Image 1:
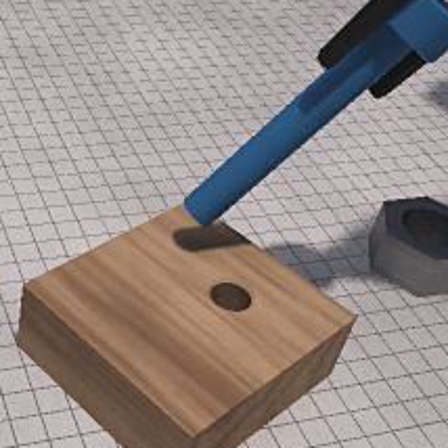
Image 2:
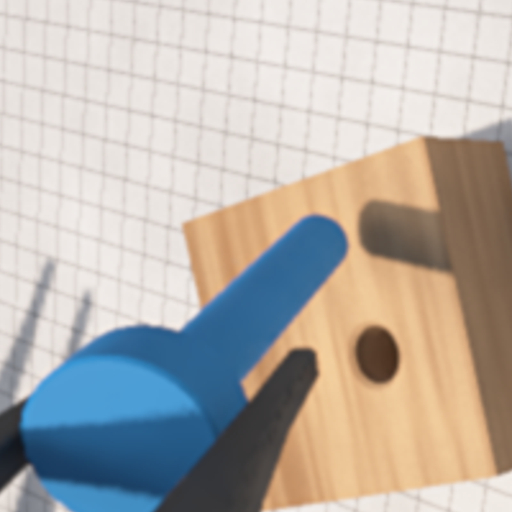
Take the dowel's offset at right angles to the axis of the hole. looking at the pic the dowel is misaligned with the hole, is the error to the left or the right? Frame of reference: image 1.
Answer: to the left
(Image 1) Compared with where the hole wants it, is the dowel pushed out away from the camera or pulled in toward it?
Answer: Pushed out
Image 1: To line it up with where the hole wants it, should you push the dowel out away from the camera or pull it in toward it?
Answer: Pull in
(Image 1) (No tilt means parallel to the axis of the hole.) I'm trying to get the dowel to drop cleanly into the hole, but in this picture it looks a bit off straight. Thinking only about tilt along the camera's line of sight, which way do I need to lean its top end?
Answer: Toward the camera
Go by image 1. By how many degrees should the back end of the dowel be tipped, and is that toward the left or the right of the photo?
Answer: 30.4°, toward the left.
